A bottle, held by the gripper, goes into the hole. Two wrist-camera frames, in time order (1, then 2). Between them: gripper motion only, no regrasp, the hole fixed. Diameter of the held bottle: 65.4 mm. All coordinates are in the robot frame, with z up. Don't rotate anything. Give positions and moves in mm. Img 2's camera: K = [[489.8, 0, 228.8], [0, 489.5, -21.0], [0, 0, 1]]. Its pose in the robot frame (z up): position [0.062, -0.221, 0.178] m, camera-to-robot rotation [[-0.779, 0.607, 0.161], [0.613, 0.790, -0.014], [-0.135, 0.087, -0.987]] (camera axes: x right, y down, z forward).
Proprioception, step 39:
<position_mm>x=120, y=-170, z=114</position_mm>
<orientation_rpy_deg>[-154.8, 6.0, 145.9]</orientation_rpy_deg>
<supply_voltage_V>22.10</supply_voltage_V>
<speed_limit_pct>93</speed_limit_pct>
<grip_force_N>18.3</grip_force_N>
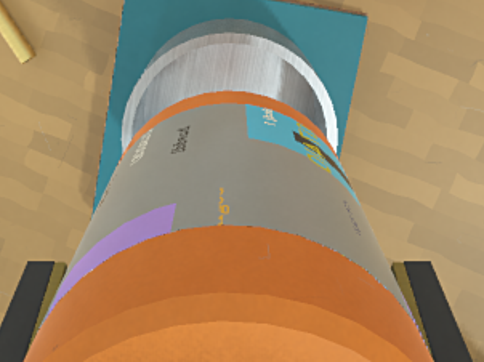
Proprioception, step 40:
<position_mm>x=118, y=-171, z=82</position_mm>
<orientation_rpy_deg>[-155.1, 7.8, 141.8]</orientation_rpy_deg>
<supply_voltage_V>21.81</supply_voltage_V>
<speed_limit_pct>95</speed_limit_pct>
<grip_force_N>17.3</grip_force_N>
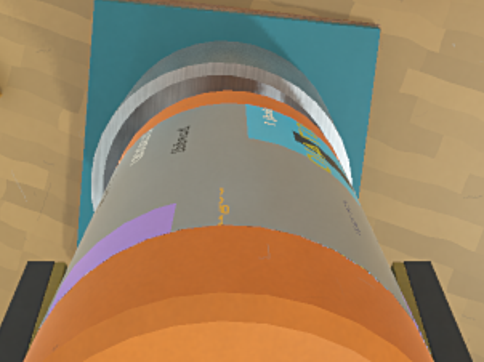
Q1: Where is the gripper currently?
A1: x=118, y=-171, z=82

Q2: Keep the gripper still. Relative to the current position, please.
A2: x=0, y=0, z=0

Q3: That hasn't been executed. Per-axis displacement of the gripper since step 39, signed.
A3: x=-2, y=-1, z=-32
